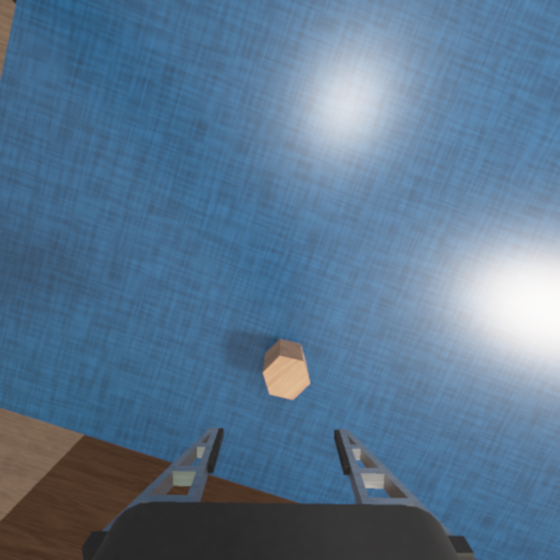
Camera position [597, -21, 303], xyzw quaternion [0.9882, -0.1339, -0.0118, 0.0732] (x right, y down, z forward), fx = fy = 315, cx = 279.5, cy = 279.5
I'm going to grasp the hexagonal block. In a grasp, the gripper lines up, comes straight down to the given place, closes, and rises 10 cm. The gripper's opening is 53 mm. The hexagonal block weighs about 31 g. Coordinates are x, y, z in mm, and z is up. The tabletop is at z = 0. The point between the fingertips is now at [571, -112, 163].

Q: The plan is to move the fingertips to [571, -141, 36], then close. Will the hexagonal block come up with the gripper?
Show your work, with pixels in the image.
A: Open fingertips: [259, 371] and [318, 371]
Their height above the table: 36 mm
Way in: clear.
The fingers overlap it by 7 mm from their tips.
Width at the pads: 39 mm
Once gripped, the pads press on it about 15° from head-on.
Weight: about 31 g
Center of mass: [286, 367], 3 mm horizontally from the middle of where it's gripped
The pads can hold that.
Answer: Yes.

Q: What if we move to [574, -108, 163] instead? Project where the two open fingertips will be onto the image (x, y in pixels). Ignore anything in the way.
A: [228, 421] and [338, 422]

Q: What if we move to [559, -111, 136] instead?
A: [213, 404] and [305, 405]

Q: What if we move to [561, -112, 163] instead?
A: [204, 436] and [313, 438]

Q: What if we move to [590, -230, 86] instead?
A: [309, 498] and [378, 499]
